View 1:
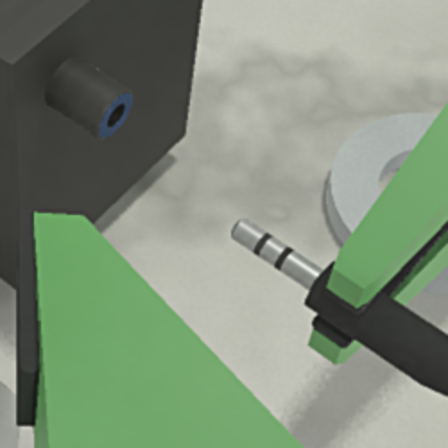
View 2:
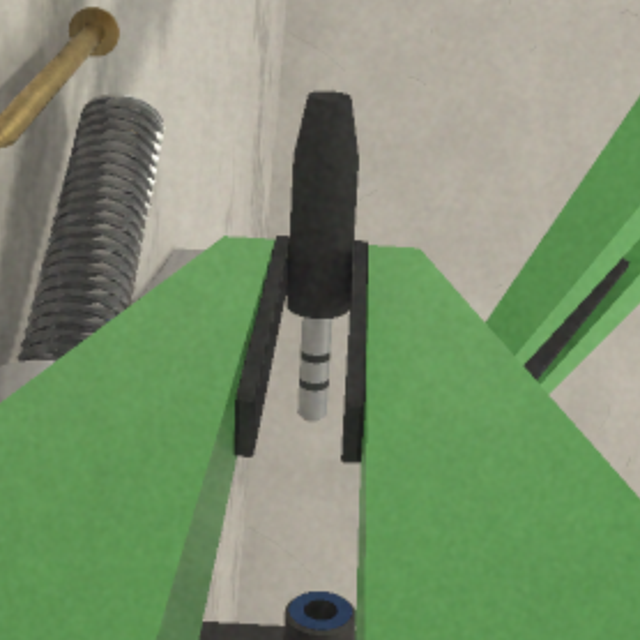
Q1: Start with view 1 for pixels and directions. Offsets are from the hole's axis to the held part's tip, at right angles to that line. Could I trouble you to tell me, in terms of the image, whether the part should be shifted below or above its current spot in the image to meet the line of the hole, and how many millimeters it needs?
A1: Above, 3.7 mm
